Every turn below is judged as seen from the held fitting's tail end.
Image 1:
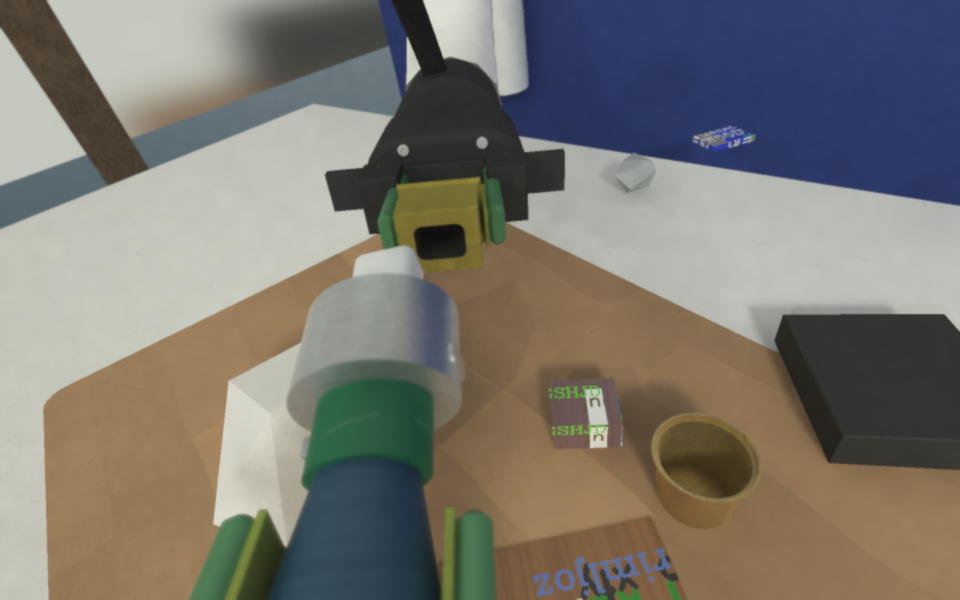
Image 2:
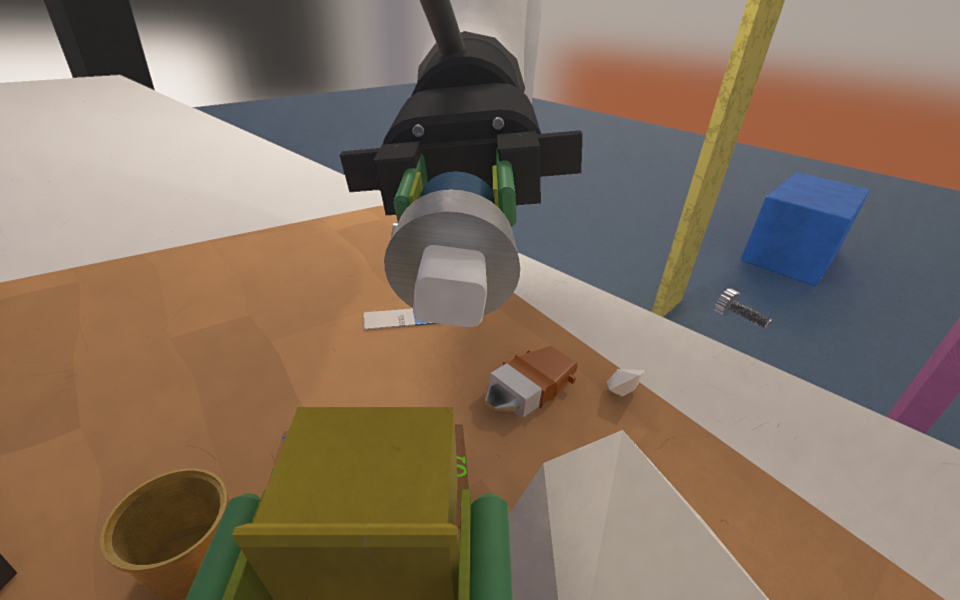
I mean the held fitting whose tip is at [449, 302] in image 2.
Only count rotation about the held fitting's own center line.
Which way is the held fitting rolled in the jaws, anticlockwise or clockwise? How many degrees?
anticlockwise, 13.5°
